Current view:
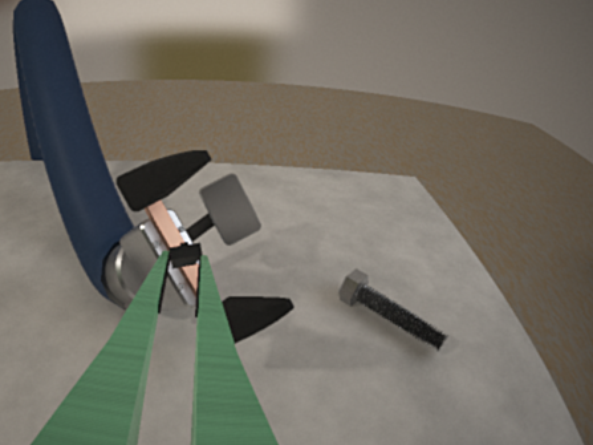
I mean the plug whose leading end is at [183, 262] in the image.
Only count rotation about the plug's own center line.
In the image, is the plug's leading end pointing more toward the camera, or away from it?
away

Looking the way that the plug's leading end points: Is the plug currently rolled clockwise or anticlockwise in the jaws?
anticlockwise
